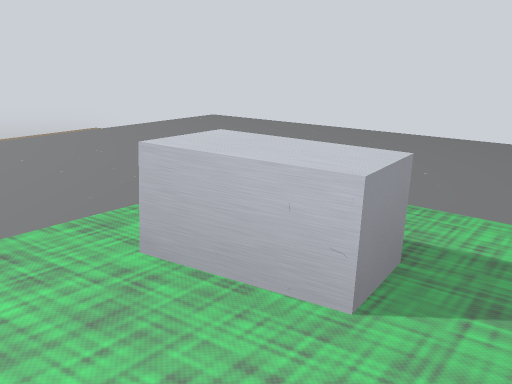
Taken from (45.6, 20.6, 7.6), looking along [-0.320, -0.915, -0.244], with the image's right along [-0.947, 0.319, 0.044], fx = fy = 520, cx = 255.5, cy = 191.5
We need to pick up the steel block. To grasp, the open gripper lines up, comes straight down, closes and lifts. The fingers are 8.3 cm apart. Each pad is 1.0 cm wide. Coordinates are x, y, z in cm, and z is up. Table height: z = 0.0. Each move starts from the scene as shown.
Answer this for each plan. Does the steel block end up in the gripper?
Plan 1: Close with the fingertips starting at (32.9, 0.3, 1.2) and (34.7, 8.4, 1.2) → No.
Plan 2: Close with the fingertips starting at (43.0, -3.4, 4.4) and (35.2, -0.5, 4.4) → No.
